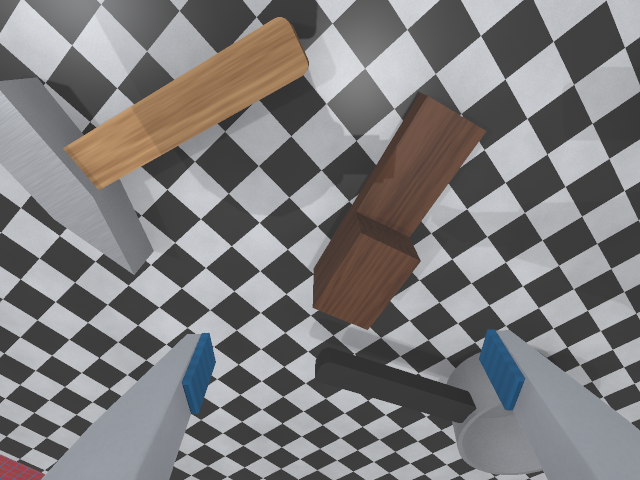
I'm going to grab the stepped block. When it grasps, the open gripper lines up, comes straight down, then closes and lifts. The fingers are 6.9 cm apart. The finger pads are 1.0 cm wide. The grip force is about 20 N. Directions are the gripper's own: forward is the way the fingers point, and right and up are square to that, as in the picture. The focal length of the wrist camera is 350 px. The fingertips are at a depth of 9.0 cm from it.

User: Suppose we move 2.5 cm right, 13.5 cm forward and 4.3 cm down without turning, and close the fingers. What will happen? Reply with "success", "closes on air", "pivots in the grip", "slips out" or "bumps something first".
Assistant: success
